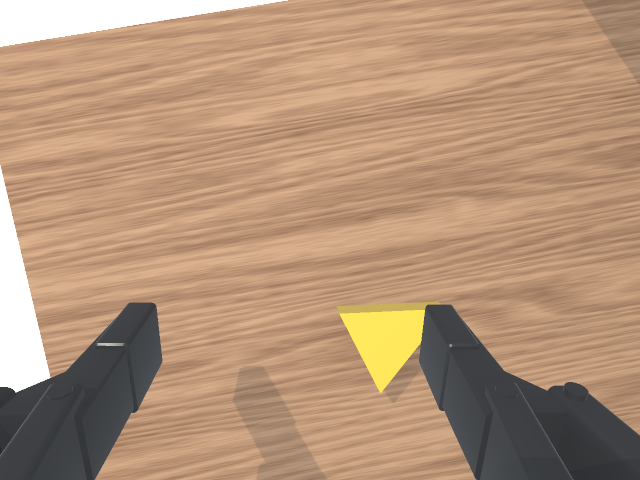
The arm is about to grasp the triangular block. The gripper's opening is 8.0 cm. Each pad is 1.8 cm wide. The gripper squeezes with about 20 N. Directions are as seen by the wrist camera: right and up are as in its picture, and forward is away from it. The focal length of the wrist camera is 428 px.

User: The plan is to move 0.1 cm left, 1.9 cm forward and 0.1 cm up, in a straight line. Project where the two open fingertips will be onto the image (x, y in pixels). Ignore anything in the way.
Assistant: (178, 317) and (406, 318)

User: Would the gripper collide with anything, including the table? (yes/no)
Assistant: no

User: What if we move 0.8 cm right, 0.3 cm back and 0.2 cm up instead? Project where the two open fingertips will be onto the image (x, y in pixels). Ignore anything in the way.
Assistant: (182, 329) and (449, 330)

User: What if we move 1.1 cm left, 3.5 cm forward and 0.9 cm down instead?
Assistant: (163, 336) and (371, 337)
